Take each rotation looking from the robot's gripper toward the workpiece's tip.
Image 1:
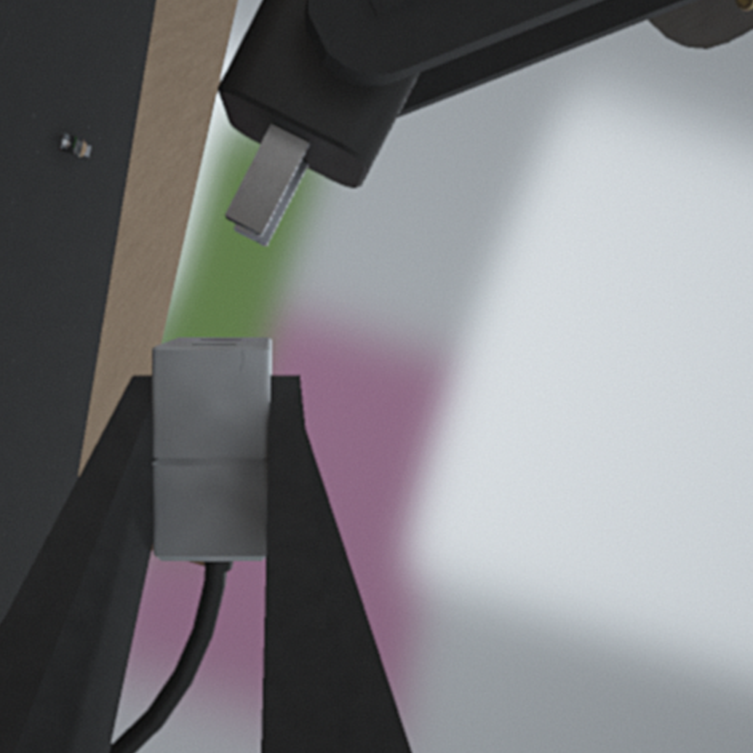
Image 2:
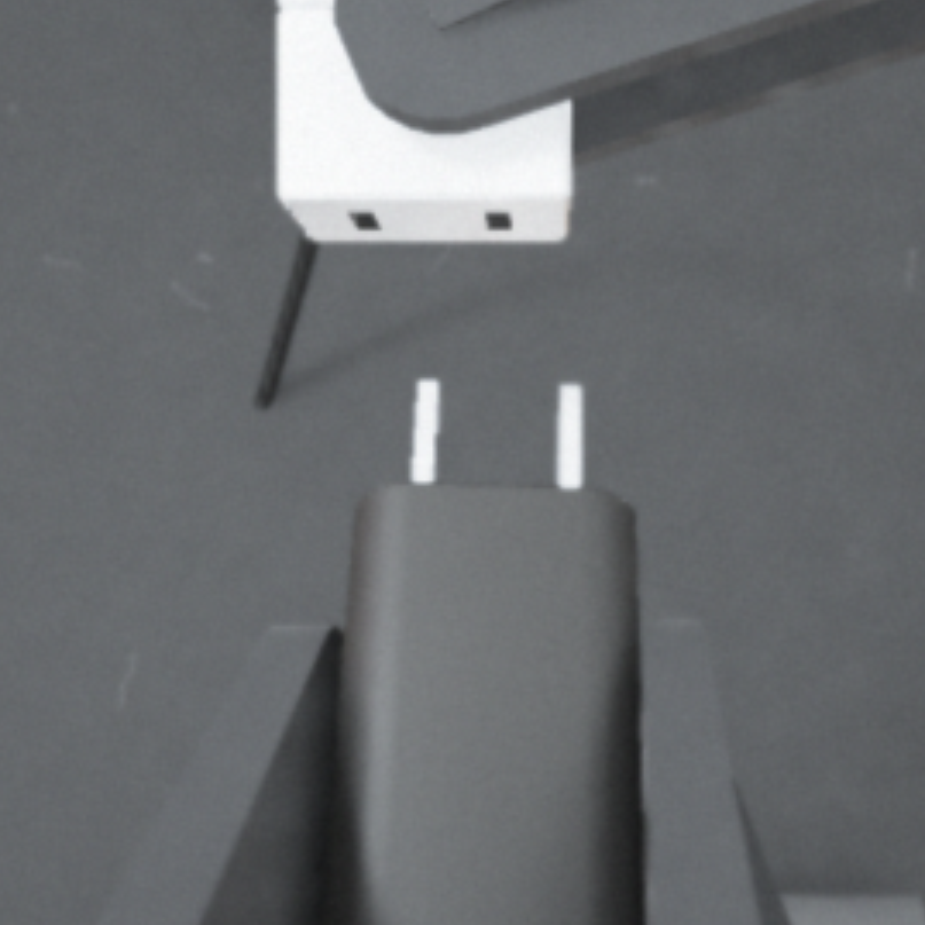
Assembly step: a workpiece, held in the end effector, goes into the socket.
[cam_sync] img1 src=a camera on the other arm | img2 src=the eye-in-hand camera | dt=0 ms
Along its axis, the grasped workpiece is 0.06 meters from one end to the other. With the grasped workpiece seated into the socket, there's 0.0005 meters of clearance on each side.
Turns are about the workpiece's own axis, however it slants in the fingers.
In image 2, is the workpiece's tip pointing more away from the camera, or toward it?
Away

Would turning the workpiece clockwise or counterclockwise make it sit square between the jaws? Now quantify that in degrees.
Counterclockwise, 5.6°
